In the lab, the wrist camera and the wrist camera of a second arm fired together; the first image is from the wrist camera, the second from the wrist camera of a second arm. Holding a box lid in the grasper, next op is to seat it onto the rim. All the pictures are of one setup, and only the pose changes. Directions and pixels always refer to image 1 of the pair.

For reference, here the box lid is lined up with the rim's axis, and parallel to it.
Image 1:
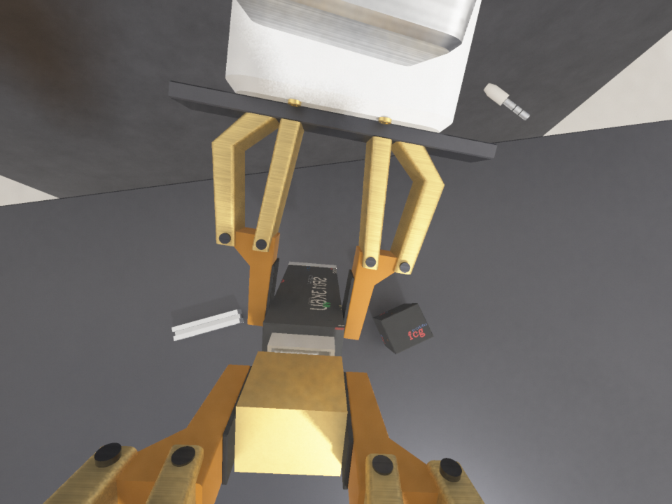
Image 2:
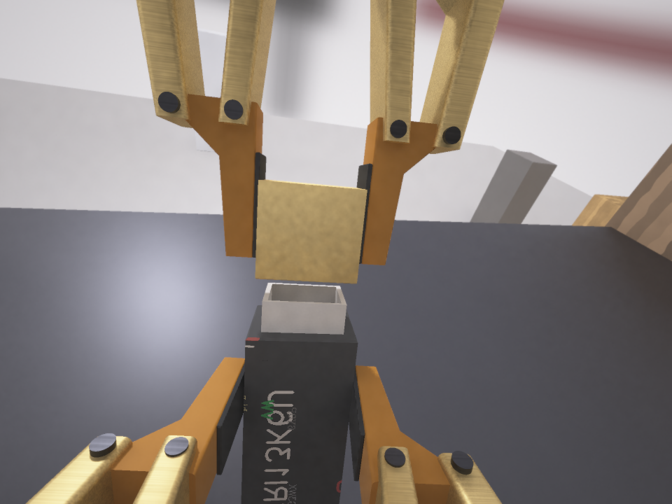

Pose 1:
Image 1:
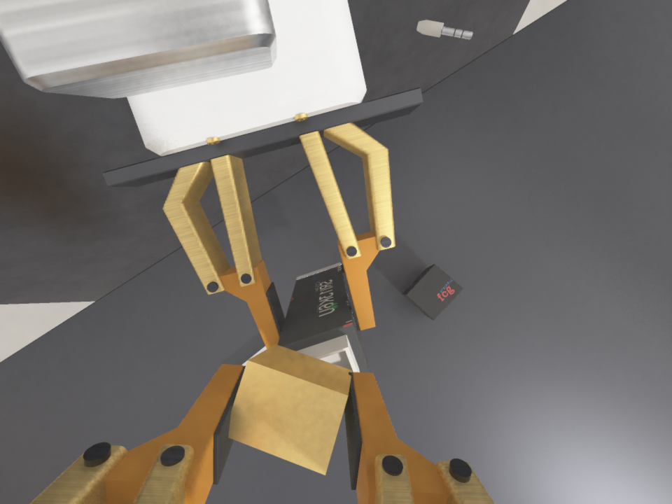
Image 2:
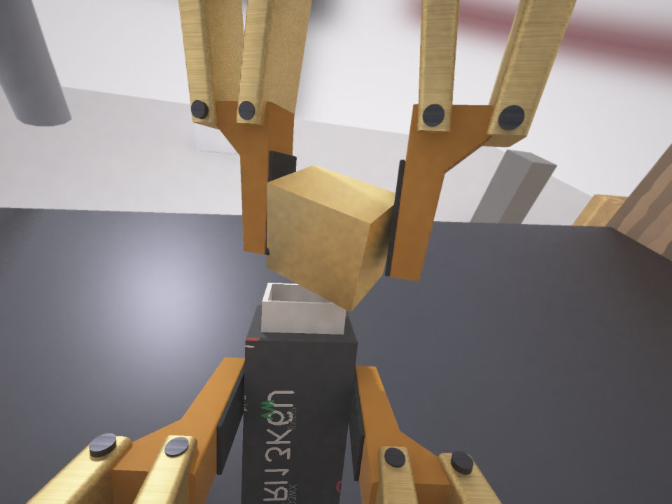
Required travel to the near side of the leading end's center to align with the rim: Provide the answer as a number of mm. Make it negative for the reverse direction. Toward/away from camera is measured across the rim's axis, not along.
-1.9
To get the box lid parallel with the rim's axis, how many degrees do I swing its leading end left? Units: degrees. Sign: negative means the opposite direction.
+8
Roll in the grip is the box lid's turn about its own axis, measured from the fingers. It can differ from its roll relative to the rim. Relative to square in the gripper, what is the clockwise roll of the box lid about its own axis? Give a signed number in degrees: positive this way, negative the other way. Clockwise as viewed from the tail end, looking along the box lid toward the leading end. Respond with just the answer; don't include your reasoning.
+13
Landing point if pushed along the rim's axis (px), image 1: (306, 370)
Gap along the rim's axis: 8.8 mm

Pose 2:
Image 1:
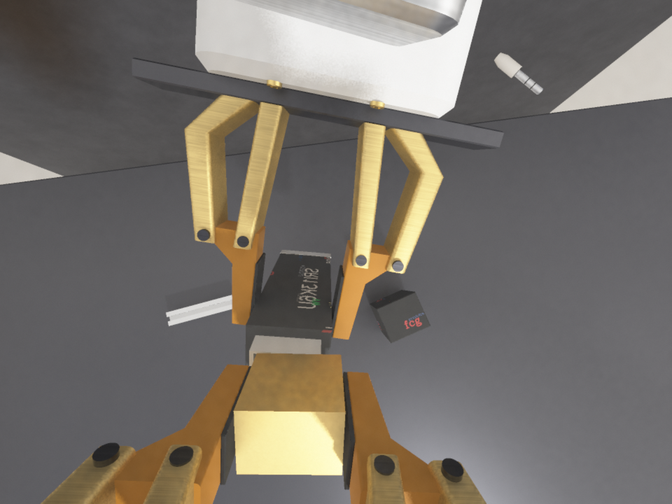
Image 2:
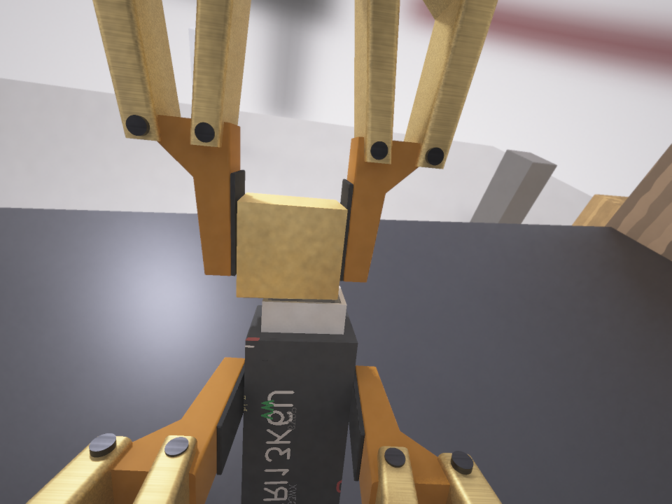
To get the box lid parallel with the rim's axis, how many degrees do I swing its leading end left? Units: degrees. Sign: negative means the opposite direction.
+1
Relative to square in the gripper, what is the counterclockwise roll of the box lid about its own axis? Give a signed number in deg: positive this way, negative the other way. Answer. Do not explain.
+3
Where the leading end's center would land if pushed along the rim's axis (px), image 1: (299, 374)
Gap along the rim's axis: 2.3 mm
